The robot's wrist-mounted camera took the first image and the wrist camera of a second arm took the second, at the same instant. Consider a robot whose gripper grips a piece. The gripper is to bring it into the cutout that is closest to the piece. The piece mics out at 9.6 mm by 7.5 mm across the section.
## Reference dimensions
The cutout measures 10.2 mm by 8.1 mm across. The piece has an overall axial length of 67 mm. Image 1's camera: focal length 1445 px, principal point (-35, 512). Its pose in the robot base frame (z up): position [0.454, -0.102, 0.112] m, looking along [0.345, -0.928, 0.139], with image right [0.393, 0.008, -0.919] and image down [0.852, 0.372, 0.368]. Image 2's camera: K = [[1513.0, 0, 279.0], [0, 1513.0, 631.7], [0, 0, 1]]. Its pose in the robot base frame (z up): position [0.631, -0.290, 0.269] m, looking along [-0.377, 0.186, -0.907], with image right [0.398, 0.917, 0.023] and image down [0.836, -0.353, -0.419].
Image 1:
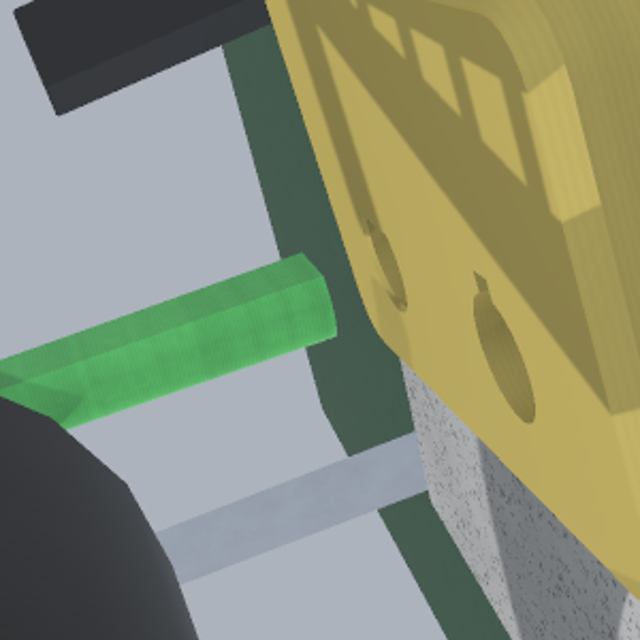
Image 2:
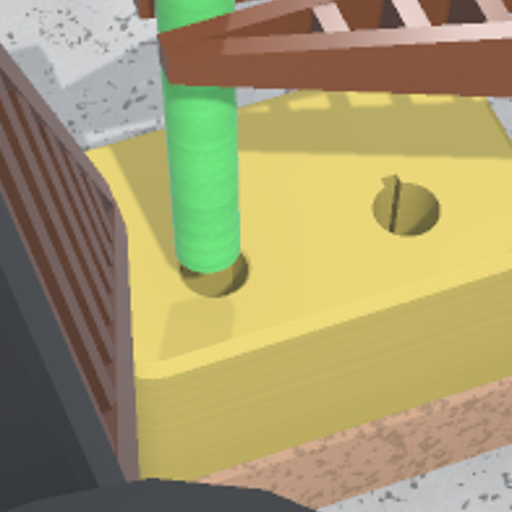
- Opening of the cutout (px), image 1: (382, 257)
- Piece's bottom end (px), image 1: (319, 289)
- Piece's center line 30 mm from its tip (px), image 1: (24, 393)
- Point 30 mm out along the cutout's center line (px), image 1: (87, 378)
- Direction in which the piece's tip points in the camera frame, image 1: [0.94, -0.32, -0.12]
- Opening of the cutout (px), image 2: (214, 267)
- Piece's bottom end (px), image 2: (207, 247)
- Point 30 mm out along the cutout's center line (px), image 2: (210, 122)
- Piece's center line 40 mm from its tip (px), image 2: (195, 21)
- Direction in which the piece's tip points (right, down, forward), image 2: [-0.01, 0.47, 0.88]
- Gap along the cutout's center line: 6.3 mm
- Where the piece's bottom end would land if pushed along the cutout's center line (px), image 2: (208, 274)
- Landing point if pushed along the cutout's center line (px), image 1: (381, 263)

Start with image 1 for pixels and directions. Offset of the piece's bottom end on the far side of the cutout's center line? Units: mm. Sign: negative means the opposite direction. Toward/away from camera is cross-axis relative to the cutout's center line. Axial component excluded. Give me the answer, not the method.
1.6

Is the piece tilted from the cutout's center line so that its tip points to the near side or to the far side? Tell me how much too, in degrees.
Far side, 1°

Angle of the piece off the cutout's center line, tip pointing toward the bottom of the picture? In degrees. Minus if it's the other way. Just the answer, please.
3

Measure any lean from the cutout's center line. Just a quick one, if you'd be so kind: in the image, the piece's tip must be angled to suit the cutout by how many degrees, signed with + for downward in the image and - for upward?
-3°

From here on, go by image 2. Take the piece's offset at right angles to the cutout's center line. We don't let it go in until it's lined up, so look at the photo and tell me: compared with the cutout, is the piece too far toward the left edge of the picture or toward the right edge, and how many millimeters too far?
Toward the left edge, 0.9 mm
